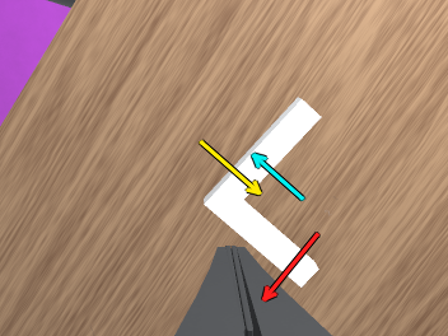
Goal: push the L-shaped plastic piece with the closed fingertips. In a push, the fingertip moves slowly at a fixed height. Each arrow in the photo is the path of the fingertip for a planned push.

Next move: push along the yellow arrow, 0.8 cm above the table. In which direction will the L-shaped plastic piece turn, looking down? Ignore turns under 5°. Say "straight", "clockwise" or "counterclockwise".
straight
